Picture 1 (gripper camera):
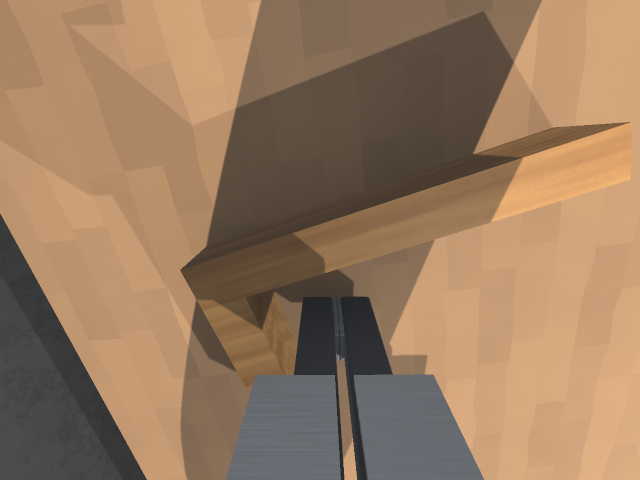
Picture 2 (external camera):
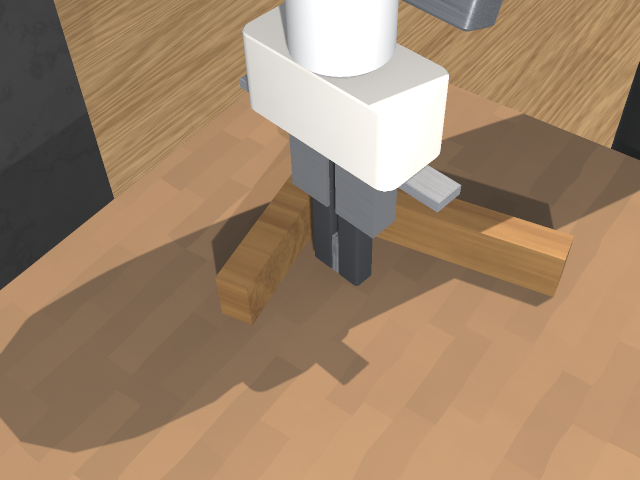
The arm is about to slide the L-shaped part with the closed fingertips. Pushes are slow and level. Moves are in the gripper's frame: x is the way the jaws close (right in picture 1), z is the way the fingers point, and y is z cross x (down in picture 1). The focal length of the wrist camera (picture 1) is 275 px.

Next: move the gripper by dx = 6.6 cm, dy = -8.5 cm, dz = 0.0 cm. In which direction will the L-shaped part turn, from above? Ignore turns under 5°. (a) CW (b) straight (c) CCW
c

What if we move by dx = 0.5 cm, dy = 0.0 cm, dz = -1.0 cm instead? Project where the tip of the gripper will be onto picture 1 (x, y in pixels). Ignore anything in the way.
(348, 321)

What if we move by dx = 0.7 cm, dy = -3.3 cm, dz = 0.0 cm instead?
(354, 242)

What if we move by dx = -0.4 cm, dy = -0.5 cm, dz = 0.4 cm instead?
(327, 292)
